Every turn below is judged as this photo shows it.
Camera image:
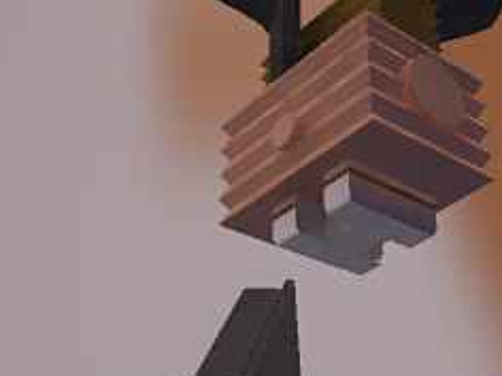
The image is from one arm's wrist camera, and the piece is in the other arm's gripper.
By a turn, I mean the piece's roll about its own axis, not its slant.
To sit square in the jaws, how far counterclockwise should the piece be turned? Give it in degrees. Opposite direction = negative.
27
